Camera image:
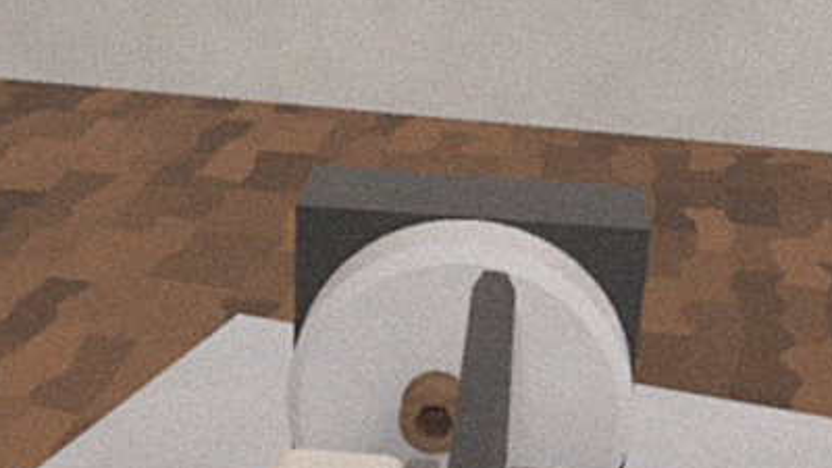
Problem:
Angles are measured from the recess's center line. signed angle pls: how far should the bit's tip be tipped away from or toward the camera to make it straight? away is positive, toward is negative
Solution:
-2°

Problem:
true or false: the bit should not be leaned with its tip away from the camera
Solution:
true

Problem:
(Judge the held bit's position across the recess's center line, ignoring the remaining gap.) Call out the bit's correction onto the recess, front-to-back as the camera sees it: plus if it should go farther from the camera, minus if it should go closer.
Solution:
+18.6 mm

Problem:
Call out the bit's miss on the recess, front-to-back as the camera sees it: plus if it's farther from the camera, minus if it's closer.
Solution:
-18.6 mm

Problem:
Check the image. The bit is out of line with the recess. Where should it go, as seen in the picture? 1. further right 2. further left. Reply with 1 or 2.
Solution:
2

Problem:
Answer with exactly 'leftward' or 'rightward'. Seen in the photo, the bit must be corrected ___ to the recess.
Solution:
leftward
